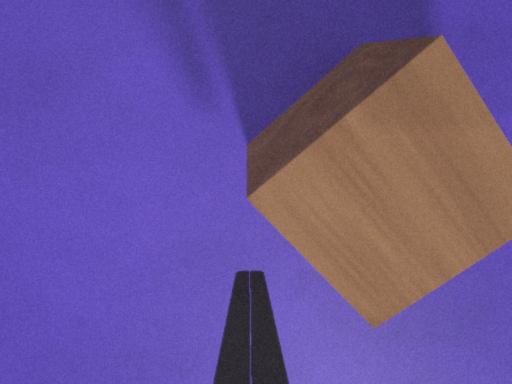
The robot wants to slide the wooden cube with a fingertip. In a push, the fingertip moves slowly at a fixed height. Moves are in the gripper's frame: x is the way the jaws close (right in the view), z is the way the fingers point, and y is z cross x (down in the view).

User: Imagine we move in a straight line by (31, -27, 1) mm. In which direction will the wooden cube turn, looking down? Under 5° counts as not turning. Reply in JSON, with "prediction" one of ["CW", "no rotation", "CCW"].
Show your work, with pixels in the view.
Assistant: The push goes from (249, 274) to (334, 211).
In the view, it goes mostly right.
The center of mass is at (367, 171). Projected to the push's height, it's at (374, 178).
The push's line passes through the center of mass.
Pushing right, through the center of mass, slides it with almost no turn.
Answer: {"prediction": "no rotation"}
